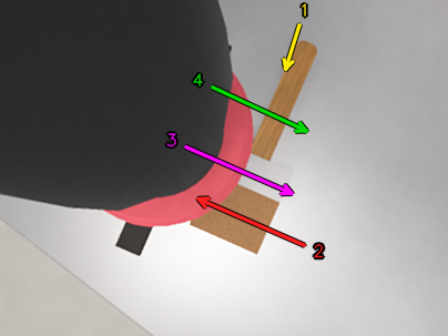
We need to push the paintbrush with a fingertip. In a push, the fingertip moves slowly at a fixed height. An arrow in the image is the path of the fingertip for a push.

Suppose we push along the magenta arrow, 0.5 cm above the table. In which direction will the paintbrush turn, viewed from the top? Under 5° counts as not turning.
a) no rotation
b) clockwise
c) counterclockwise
c
